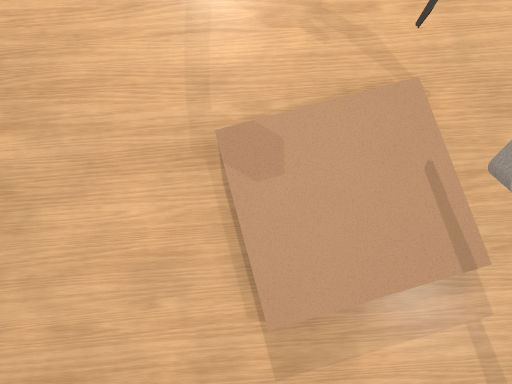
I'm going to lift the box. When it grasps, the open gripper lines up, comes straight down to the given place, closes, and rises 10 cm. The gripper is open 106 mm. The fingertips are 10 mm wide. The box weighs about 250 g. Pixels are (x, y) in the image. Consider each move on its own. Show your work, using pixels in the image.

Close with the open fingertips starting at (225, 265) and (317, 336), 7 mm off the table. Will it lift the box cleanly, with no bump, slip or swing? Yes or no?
Way in: clear.
The fingers overlap it by 19 mm from their tips.
They meet a corner or a slope.
That's too steep for friction to hold.
Answer: No

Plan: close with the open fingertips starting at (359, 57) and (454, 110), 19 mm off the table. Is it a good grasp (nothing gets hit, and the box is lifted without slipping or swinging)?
Way in: clear.
The fingers overlap it by 7 mm from their tips.
They meet a corner or a slope.
That's too steep for friction to hold.
Answer: No
